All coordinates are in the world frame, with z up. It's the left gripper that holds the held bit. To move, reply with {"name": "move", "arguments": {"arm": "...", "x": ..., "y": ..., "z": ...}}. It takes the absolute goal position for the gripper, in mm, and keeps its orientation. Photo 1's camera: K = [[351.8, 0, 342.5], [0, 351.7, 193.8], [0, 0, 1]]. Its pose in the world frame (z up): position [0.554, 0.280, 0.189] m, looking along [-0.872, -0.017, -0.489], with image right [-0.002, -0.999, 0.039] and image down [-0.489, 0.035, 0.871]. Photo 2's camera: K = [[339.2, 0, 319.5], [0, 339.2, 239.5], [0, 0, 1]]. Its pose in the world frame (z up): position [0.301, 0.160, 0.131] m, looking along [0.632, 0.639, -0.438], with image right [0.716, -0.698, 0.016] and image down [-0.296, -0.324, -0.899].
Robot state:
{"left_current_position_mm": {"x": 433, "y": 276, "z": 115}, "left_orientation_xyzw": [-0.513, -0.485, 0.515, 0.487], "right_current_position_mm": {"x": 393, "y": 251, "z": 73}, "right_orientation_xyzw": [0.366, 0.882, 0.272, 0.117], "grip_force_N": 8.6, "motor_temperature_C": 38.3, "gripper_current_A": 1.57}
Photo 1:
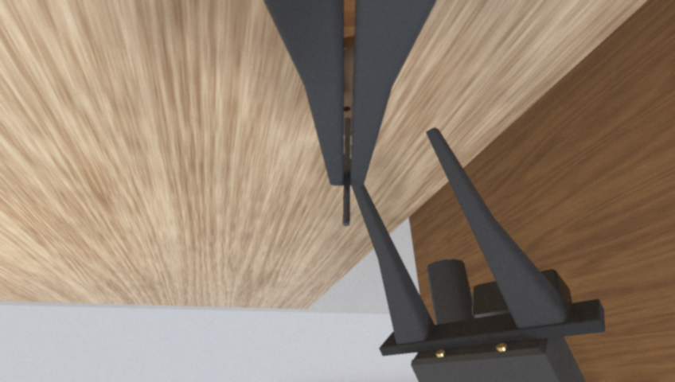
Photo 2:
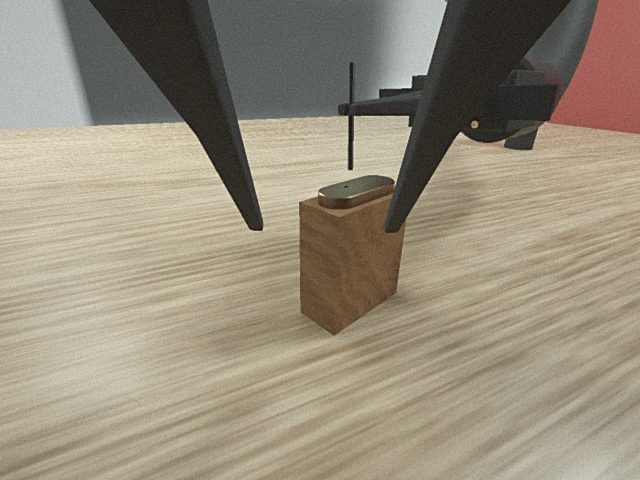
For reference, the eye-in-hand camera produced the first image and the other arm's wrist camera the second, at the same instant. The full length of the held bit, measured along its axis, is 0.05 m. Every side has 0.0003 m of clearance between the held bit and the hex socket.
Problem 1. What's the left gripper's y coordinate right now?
276
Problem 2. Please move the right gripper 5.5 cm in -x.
{"name": "move", "arguments": {"arm": "right", "x": 338, "y": 251, "z": 73}}
